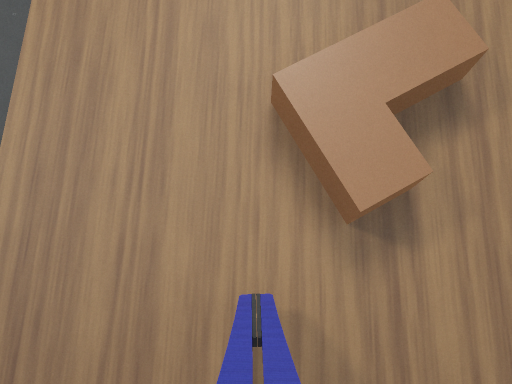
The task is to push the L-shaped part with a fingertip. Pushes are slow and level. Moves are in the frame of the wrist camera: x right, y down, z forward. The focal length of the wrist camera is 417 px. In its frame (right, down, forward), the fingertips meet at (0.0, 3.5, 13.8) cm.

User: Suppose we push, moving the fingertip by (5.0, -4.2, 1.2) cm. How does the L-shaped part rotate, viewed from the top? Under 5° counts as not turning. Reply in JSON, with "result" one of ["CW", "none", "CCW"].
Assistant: {"result": "CCW"}

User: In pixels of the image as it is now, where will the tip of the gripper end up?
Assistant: (394, 173)
